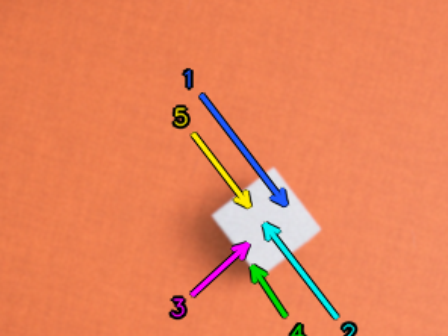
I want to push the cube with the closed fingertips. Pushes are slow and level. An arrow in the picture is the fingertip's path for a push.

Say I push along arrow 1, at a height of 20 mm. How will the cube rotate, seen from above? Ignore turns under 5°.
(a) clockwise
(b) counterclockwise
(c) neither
a
